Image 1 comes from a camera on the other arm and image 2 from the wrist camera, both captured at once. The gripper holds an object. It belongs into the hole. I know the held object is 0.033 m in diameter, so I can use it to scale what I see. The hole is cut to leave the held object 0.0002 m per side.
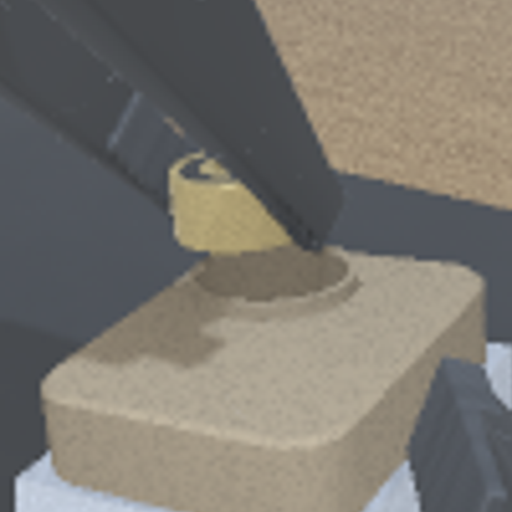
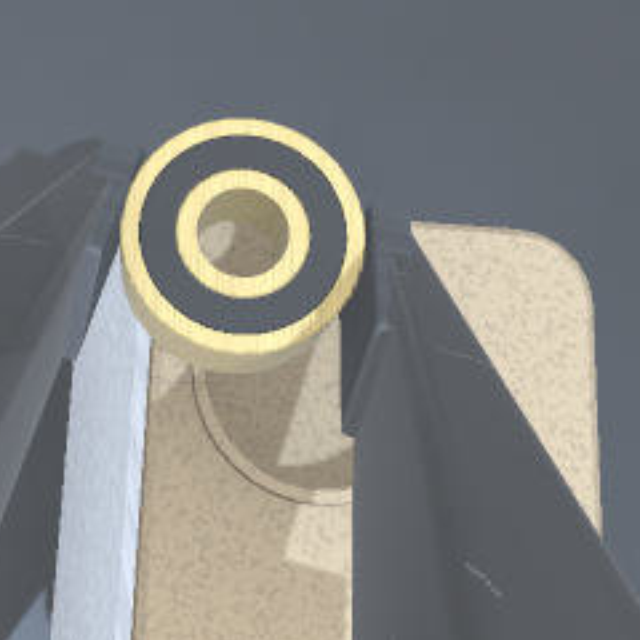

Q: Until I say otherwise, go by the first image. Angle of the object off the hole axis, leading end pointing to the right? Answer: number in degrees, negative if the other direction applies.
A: 1
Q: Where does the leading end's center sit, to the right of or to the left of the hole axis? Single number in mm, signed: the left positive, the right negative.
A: 5
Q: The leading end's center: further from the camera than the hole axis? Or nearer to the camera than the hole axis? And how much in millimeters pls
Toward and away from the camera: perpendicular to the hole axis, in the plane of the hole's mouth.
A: further, 20 mm
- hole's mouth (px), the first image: [271, 271]
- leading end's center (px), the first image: [244, 228]
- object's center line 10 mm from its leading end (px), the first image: [240, 188]
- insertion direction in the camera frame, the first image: [0.15, 0.92, 0.37]
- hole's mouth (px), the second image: [322, 371]
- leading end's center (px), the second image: [232, 261]
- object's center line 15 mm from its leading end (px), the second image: [242, 234]
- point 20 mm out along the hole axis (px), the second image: [349, 346]
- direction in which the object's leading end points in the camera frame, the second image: [0.02, 0.30, 0.95]
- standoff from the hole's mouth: 4 mm
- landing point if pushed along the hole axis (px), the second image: [230, 267]
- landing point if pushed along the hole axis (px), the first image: [245, 242]
